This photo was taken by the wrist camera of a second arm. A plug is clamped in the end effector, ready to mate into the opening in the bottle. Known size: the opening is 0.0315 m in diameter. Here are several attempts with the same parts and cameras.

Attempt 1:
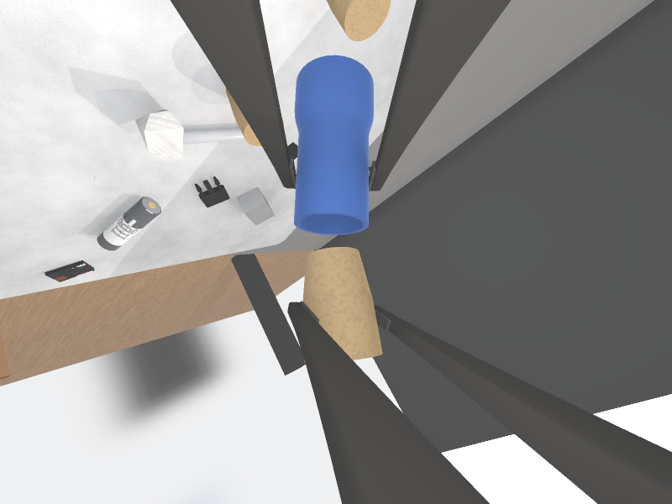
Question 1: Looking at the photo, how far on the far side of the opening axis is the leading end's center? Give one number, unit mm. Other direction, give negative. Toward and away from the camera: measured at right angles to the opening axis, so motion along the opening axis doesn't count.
-2

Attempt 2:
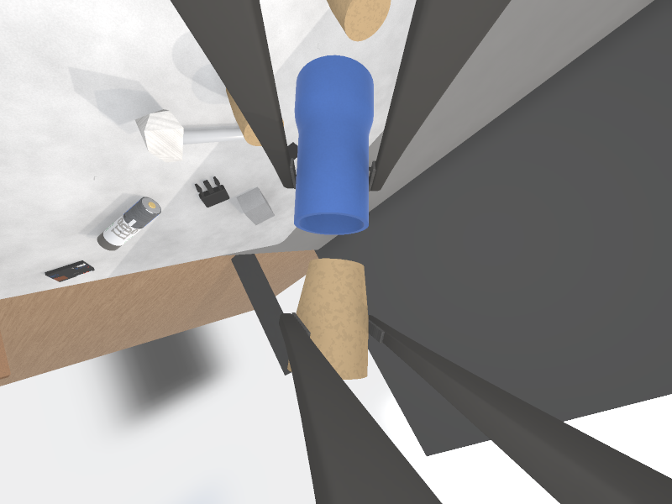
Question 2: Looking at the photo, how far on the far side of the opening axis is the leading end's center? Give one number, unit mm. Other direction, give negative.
-4

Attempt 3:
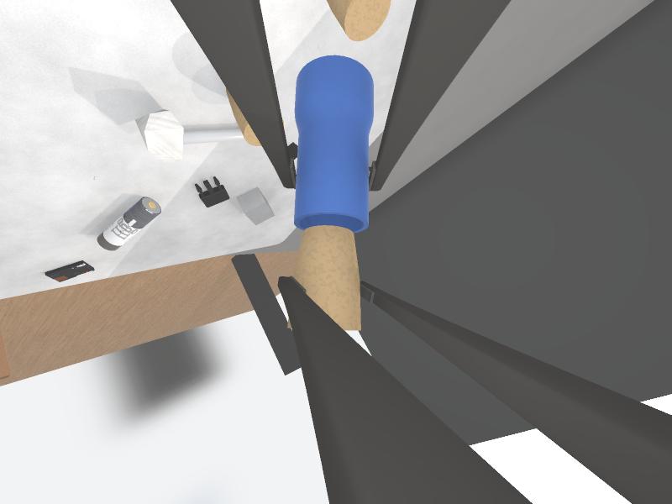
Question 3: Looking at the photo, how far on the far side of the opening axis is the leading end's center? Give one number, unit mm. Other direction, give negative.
+3

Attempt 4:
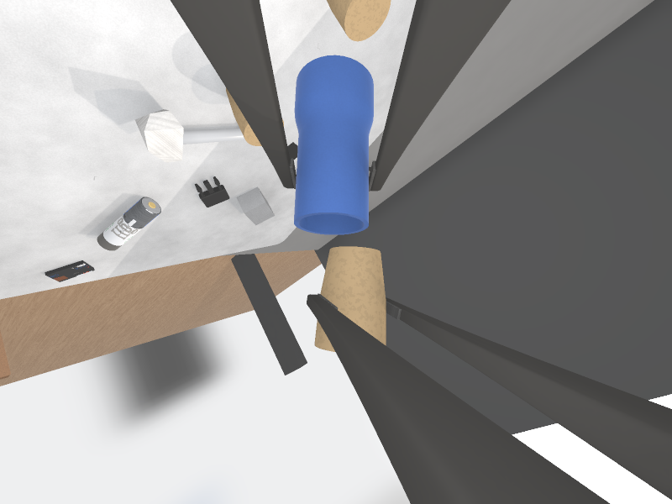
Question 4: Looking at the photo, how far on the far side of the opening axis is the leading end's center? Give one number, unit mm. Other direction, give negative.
+5

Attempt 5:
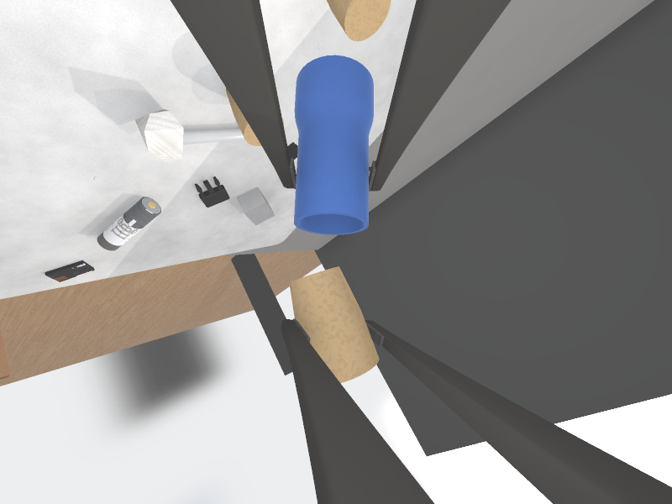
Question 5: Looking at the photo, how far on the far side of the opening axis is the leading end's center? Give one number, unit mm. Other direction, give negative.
+2

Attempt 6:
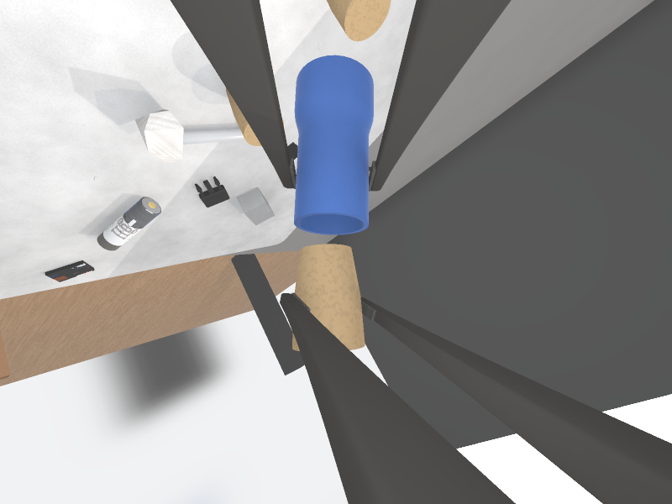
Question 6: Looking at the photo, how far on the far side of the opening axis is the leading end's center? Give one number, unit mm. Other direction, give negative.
+3
